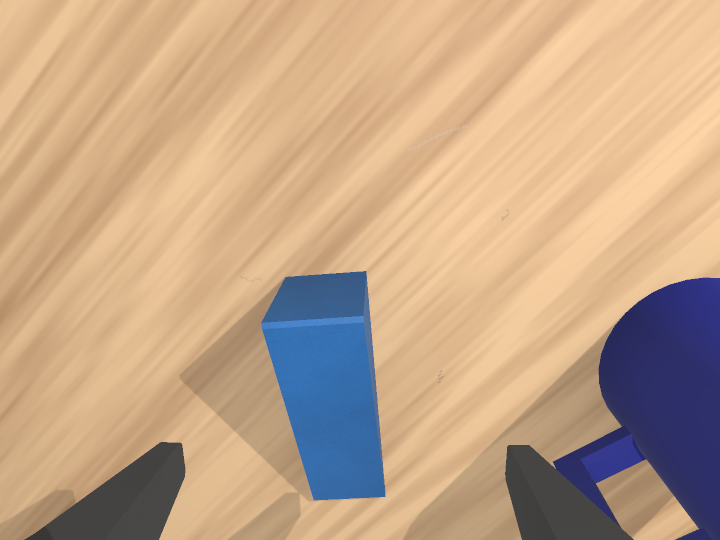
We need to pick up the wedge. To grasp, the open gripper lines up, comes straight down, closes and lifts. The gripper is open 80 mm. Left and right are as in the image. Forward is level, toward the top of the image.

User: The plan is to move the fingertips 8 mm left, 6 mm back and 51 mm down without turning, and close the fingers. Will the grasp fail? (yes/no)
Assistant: no

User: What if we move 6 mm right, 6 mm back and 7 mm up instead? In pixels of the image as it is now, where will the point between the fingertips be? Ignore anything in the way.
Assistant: [368, 499]
